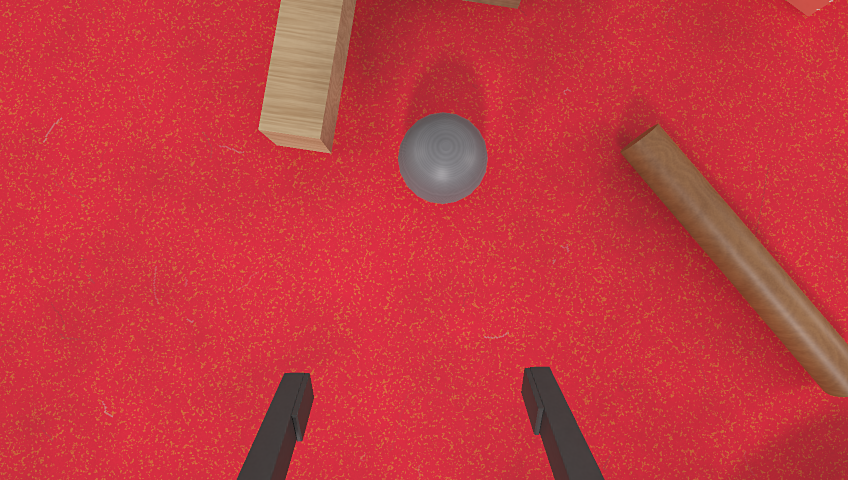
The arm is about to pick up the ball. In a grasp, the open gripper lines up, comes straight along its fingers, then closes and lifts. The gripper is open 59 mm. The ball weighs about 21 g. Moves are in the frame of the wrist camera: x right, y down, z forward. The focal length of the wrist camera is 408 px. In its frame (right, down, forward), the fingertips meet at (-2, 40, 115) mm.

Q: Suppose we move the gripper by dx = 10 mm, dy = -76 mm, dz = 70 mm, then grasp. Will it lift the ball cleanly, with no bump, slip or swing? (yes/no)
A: yes

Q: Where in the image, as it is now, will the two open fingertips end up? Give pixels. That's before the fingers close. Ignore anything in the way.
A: (376, 161) and (506, 159)
